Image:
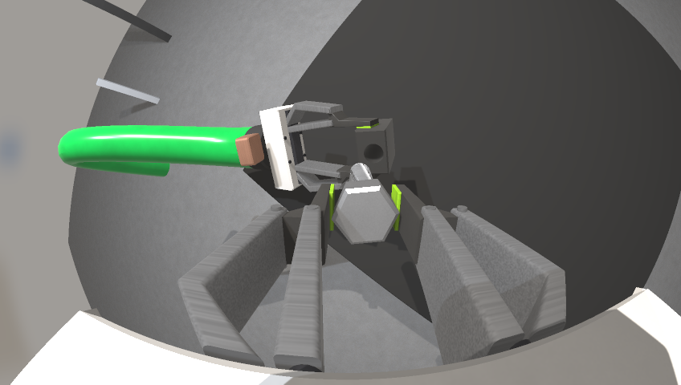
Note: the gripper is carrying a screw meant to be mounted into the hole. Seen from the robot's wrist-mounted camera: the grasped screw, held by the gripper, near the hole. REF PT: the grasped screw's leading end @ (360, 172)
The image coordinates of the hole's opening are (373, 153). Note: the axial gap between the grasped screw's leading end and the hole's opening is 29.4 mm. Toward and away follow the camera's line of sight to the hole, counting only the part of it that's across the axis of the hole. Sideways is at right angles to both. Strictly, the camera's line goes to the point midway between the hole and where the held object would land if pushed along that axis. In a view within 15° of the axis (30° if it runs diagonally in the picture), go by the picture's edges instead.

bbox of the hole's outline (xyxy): [363, 143, 383, 163]
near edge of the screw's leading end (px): (364, 164)
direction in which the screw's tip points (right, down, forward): [0.05, -0.27, 0.96]
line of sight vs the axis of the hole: 19 deg
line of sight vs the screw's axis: 11 deg
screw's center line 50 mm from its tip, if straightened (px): (346, 194)
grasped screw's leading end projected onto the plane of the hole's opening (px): (365, 163)

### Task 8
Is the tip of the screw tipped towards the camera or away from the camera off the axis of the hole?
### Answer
away

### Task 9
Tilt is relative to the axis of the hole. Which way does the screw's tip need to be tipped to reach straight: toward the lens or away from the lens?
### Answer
Toward the lens, by 15°.

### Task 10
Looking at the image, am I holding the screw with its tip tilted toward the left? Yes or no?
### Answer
Yes

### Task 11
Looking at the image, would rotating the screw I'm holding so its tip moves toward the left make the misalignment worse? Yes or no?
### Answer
Yes

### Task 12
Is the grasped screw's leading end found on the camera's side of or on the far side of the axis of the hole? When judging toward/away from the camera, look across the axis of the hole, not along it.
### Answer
far side

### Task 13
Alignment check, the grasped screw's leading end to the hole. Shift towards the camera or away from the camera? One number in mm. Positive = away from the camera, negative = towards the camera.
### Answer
-14
